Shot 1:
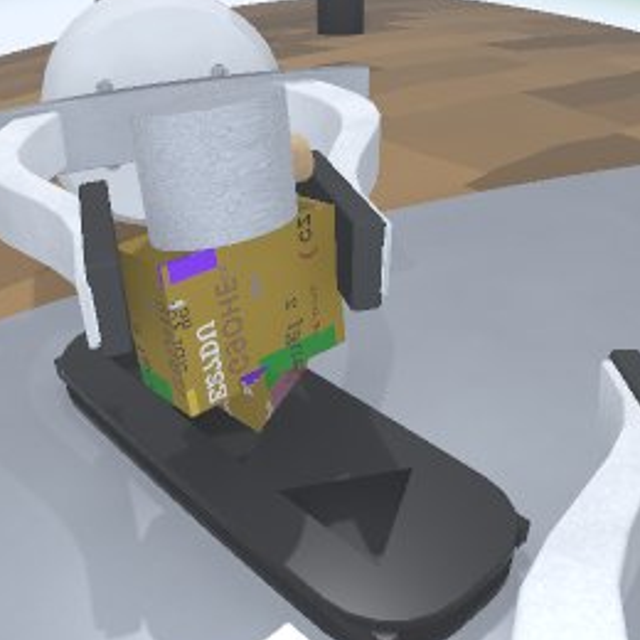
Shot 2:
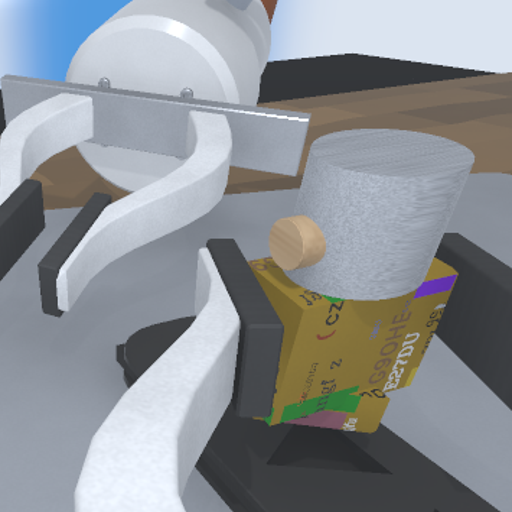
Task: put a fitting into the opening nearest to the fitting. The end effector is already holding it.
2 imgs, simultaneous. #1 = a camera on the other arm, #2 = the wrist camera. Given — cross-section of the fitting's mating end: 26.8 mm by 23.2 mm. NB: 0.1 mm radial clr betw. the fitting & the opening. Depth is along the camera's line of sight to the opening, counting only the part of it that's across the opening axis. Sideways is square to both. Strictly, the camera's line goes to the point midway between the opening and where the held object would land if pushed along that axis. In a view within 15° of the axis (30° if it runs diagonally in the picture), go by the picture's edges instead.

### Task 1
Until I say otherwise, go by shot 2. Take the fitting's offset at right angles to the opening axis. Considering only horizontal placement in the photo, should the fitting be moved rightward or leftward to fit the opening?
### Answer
It should be moved rightward.
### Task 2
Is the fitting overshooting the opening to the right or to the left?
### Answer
left
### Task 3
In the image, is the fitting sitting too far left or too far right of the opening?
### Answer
Left
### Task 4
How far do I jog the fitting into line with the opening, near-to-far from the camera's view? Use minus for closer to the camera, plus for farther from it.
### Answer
-2.9 mm
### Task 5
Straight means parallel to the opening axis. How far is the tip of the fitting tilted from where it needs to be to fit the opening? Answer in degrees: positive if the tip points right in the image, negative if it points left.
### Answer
-4°
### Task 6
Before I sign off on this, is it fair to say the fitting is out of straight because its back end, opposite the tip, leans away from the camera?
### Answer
No
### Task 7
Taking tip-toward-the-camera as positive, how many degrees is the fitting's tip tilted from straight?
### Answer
-4 degrees
